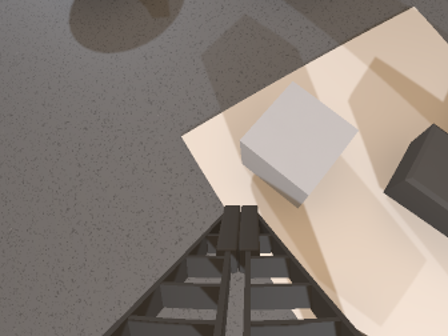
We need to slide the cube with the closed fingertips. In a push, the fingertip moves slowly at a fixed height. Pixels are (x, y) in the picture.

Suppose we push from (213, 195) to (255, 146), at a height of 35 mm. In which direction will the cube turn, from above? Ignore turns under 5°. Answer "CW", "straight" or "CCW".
CW
